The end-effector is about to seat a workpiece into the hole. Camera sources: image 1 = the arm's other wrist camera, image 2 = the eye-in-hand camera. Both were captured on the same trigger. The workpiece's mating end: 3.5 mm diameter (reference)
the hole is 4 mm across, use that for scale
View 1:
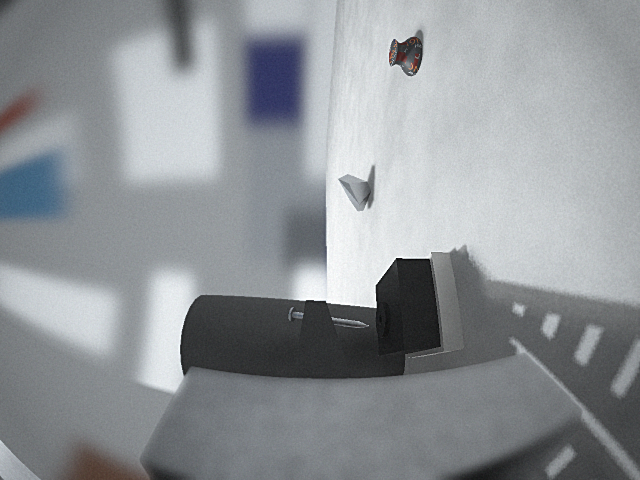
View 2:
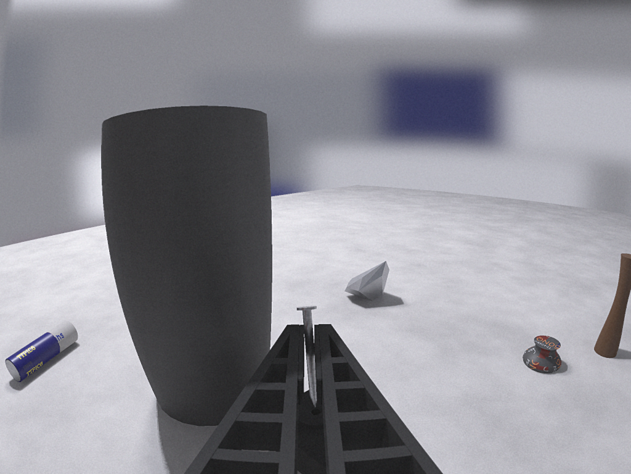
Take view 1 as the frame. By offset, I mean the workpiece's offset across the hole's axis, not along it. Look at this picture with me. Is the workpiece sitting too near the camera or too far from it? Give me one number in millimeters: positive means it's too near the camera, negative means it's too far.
+4.0 mm
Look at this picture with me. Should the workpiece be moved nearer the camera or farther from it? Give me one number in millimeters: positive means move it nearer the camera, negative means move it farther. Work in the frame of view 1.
-4.0 mm
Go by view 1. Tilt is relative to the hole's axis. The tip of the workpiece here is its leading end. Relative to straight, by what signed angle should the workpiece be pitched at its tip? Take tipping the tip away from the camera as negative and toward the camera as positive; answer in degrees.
-20.3°
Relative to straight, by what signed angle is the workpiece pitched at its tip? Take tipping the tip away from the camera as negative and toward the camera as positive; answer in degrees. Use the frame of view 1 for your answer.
+20.3°
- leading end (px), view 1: (368, 326)
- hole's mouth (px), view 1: (380, 319)
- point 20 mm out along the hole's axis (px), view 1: (340, 320)
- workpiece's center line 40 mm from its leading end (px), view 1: (292, 314)
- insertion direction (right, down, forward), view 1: [1.00, 0.04, 0.03]
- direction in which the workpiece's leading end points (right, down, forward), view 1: [0.94, 0.05, -0.34]
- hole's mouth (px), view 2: (315, 410)
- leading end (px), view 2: (315, 407)
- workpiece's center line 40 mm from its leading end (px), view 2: (306, 307)
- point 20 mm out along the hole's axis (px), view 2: (315, 373)
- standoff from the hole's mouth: 0.67 cm
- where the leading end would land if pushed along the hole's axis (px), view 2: (315, 418)
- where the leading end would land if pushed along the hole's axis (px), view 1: (382, 325)
